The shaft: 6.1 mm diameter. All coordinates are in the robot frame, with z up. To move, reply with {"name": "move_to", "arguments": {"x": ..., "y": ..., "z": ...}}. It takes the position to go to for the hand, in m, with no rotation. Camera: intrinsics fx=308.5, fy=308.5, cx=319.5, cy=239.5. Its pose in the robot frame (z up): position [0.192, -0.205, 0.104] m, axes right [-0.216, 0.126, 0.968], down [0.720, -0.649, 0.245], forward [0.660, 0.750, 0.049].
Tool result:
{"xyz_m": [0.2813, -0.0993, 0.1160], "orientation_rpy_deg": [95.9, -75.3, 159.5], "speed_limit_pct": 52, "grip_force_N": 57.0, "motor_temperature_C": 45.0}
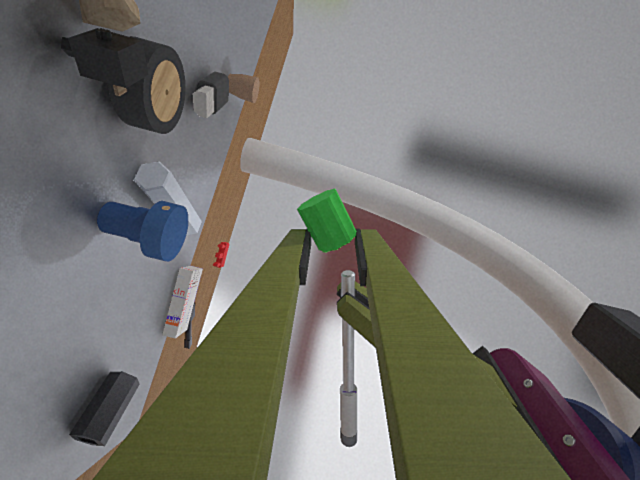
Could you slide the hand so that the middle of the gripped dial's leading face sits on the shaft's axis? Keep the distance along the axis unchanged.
{"name": "move_to", "arguments": {"x": 0.2794, "y": -0.1009, "z": 0.1201}}

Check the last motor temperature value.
45.0 C

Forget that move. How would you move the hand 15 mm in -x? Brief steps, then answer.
Now at [0.2813, -0.0993, 0.1160]
Move by [-0.0150, 0.0000, 0.0000]
x: 0.2813 - 0.0150 = 0.2663
y: -0.0993 + 0.0000 = -0.0993
z: 0.1160 + 0.0000 = 0.1160
So: {"name": "move_to", "arguments": {"x": 0.2663, "y": -0.0993, "z": 0.1160}}
